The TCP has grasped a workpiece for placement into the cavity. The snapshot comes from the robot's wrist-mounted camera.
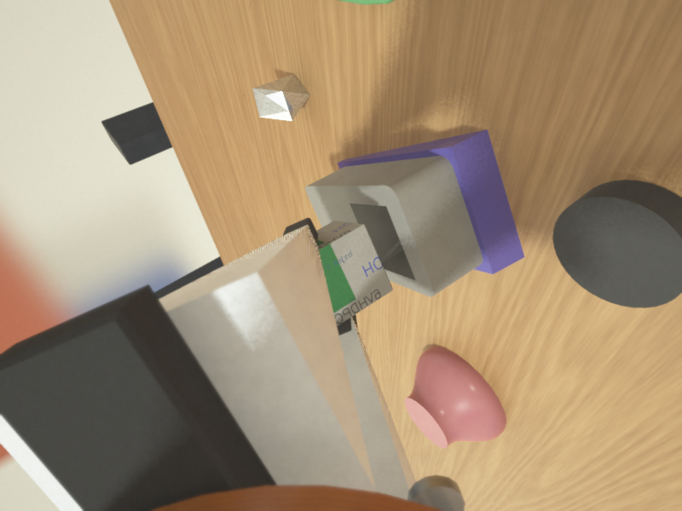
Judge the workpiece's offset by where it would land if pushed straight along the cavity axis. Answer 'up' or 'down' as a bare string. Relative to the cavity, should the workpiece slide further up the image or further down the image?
up
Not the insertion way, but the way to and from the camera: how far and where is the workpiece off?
4.3 mm too close to the camera
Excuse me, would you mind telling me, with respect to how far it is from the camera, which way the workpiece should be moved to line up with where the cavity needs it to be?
Farther from the camera
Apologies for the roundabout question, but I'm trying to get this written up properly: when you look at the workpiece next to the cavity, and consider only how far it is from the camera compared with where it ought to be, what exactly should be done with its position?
Move it farther from the camera
